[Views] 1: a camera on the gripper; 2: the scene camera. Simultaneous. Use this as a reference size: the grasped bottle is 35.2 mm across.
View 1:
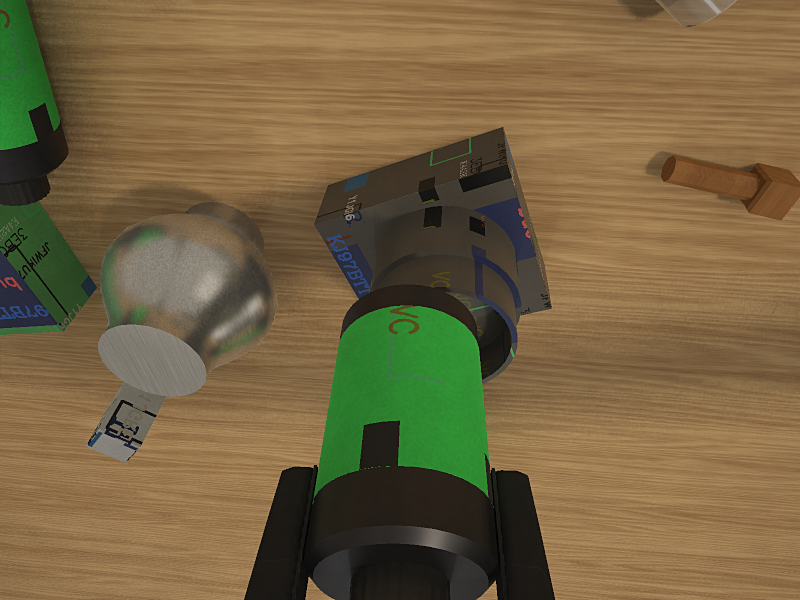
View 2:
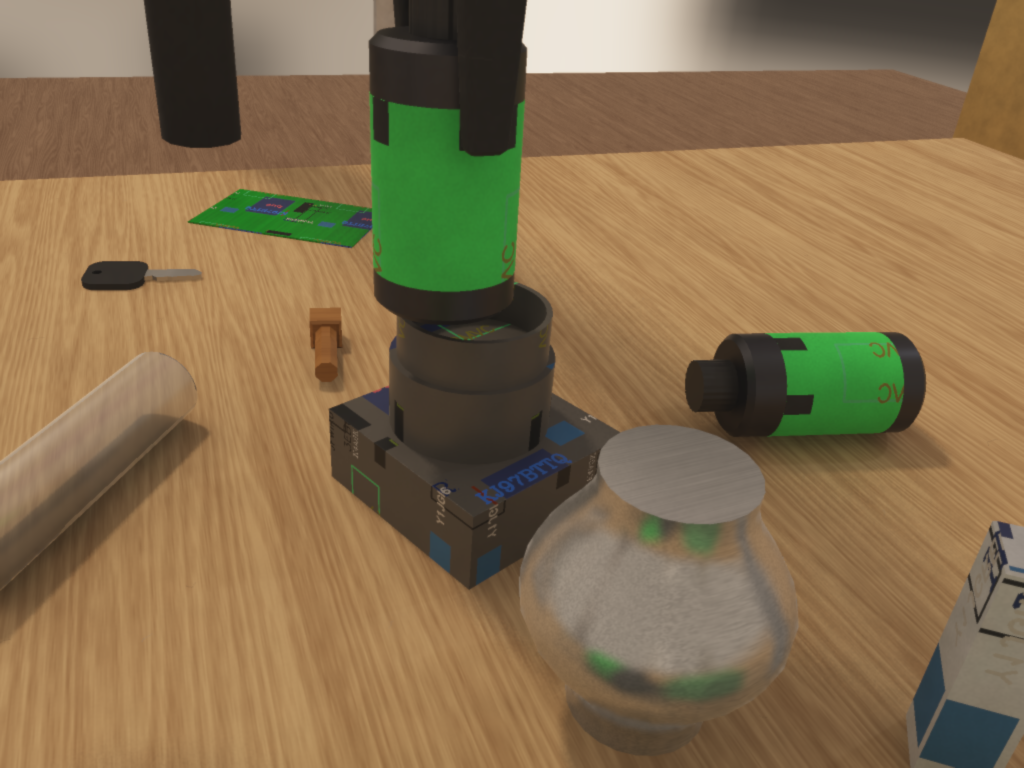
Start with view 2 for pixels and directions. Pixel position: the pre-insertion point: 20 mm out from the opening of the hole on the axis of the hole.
[478, 237]
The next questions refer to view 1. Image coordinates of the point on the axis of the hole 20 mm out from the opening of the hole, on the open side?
[439, 399]
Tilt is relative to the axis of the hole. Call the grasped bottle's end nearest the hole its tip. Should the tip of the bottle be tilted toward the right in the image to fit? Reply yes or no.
yes
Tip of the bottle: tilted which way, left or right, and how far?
2.9° to the left
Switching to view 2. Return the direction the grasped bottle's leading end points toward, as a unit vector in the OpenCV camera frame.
[-0.05, 0.88, 0.47]
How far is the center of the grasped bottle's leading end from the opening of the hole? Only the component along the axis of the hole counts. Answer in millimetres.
7.4 mm
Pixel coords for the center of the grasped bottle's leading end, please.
[443, 299]
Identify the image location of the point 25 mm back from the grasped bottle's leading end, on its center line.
[445, 203]
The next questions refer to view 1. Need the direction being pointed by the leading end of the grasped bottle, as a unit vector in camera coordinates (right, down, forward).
[0.04, -0.67, 0.74]
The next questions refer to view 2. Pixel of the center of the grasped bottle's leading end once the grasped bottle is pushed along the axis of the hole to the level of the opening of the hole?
[443, 326]
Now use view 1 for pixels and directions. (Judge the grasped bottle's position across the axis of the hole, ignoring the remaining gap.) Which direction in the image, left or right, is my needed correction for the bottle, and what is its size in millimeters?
Right, 9.2 mm
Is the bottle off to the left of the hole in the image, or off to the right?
It's off to the left.
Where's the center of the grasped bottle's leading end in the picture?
[409, 330]
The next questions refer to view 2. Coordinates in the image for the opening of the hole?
[475, 306]
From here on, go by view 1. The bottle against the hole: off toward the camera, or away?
toward the camera
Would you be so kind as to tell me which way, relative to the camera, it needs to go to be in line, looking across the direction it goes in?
Away from the camera
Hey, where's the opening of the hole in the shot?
[442, 343]
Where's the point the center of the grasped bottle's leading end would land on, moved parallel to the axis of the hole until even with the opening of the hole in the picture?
[411, 311]
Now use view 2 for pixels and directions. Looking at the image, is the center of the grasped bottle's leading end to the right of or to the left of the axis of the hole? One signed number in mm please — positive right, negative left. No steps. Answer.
-8.3
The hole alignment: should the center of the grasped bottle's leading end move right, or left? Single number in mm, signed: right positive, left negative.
8.3
